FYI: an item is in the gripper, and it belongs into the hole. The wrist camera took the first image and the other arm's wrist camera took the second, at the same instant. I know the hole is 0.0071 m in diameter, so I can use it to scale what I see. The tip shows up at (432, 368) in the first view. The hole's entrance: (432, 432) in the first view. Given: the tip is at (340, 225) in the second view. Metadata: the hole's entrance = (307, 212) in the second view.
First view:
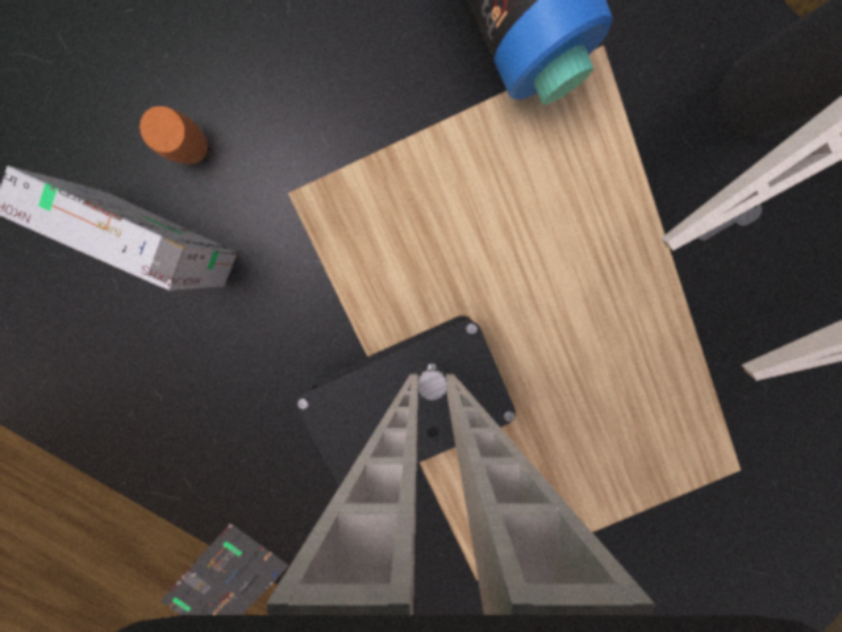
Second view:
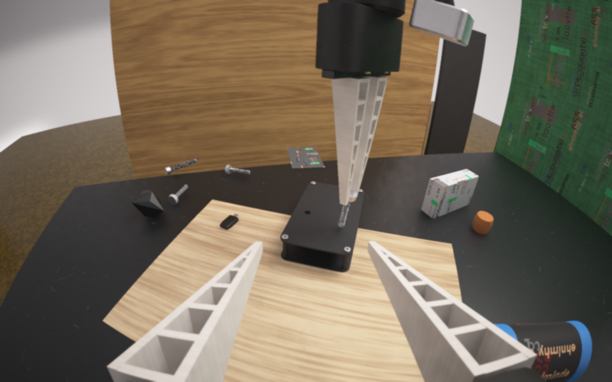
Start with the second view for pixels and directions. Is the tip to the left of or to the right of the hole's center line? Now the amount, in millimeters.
Right, 36.4 mm
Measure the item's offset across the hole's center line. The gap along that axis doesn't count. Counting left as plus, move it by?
36.4 mm
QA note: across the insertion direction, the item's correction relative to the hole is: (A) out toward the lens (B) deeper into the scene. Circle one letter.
B
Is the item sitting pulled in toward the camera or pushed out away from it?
Pulled in toward the camera, 23.3 mm.
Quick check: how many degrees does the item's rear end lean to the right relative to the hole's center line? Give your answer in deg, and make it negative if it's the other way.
6
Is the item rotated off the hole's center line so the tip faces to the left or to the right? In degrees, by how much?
Left, 6 degrees
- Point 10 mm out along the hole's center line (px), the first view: (433, 440)
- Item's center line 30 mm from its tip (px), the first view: (432, 380)
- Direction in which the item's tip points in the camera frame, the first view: [0.04, -0.05, 1.00]
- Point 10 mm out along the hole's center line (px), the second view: (308, 205)
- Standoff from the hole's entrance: 3.7 mm
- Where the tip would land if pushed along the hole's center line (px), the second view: (340, 228)
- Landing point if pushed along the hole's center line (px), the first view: (431, 366)
